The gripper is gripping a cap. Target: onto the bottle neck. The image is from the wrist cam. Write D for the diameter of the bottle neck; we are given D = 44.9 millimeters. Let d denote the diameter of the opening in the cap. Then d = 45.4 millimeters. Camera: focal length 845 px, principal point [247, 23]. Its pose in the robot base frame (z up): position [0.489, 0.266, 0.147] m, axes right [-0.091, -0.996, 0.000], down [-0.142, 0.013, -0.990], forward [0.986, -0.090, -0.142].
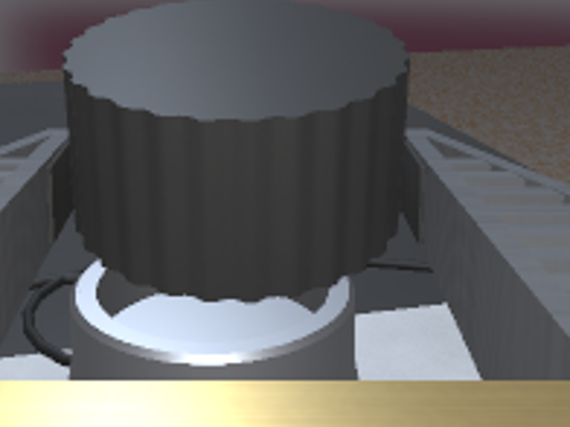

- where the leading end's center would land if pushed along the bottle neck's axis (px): [237, 289]
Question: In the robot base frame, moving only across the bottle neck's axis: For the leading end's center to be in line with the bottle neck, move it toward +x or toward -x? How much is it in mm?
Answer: +x, 3 mm
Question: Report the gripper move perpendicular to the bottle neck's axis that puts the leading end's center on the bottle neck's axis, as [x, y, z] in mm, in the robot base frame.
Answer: [2.6, 3.7, 0.0]
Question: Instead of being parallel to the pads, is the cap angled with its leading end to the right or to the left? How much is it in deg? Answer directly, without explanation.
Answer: 0°
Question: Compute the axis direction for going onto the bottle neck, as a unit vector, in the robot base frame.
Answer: [0.00, 0.00, -1.00]
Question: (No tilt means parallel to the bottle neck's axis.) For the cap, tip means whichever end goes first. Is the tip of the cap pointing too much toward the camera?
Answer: No
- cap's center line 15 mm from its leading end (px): [237, 112]
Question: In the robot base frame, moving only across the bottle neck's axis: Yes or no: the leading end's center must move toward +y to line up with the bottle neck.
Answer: yes
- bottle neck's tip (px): [213, 282]
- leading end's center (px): [237, 201]
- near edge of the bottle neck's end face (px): [211, 354]
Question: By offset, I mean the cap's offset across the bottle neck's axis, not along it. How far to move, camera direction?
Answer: 2 mm away from the camera.
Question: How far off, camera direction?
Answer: 2 mm too close to the camera.
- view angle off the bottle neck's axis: 65°
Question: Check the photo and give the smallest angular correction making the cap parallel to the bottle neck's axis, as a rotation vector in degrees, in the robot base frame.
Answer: [1, 10, 0]
